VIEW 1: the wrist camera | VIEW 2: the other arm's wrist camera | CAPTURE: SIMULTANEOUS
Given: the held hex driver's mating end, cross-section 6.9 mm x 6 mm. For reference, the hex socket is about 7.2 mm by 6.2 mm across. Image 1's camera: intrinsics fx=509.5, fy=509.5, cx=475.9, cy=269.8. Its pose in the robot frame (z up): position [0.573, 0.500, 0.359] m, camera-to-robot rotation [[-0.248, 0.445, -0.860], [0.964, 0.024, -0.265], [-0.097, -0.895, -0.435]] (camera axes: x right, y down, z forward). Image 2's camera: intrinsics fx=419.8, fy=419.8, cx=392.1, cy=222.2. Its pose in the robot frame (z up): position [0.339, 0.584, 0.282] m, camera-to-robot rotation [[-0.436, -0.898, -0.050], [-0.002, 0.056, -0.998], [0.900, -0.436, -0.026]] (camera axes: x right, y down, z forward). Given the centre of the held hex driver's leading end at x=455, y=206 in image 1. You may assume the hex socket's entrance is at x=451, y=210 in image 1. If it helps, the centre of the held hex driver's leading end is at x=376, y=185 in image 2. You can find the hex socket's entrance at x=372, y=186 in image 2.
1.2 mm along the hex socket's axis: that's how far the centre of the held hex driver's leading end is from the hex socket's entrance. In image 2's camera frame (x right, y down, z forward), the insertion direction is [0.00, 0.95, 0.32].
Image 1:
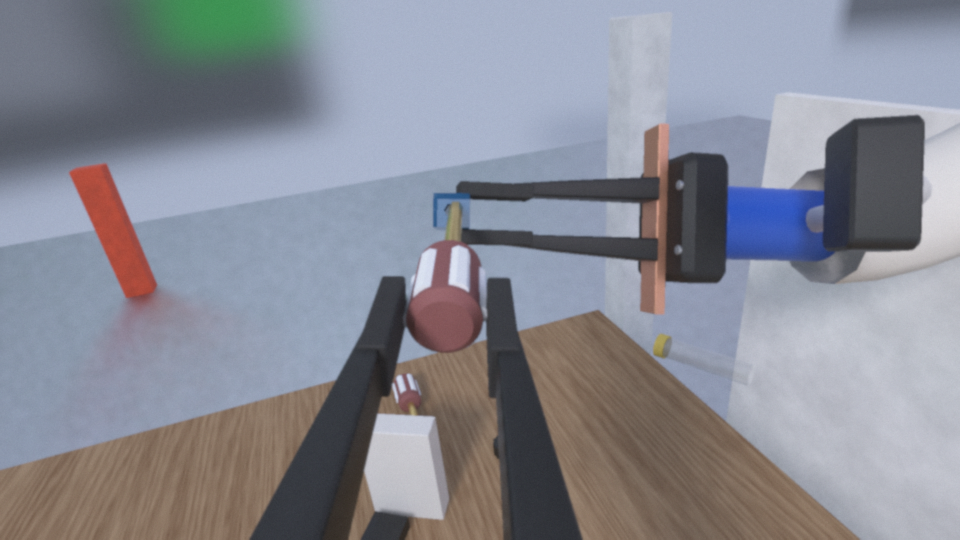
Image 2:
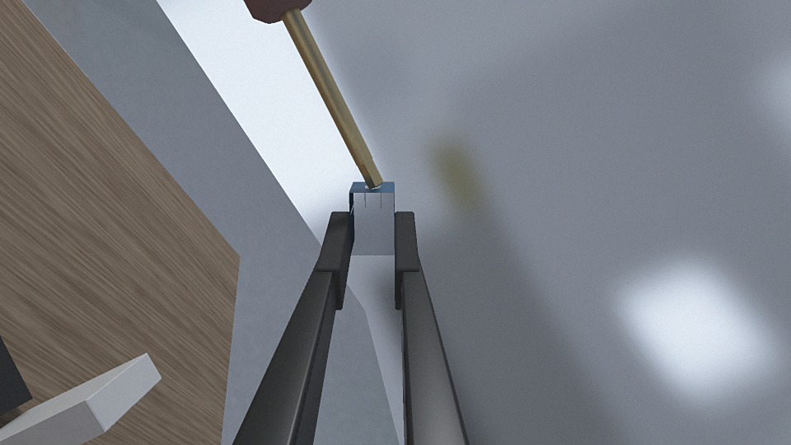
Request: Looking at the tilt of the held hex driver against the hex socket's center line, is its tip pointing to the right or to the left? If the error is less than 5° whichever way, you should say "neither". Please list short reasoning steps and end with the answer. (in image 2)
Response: Tip at x=376, y=185
50 mm back along its center line: x=312, y=58
If it were straight, that would be at x=374, y=43
The difference has a component of 62.4 px to the left
At about 2.9 px/mm, that's 62.4 / 2.9 = 21.5 mm
Its back end leans asin(21.5 / 50) = 25° that way, so its tip points to the right
So: right
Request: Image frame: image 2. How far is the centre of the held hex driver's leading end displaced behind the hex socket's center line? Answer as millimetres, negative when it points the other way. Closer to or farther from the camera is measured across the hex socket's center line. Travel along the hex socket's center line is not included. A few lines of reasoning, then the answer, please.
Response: Tip at x=376, y=185, hex socket at x=372, y=186
Gap along the axis ≈ 1.2 mm
Pushed straight in, it lands at x=376, y=188
Its miss has a component of 1.5 px toward the viewer
Scale that way ≈ 0.61 px/mm
Offset = 1.5 / 0.61 = 2.5 mm
So: -2.5
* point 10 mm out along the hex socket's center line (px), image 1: x=449, y=208
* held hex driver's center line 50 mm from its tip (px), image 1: x=451, y=248
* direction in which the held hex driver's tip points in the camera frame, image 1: [0.00, -0.44, 0.90]
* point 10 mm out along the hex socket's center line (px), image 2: x=372, y=161
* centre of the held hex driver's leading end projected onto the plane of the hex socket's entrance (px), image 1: x=455, y=207
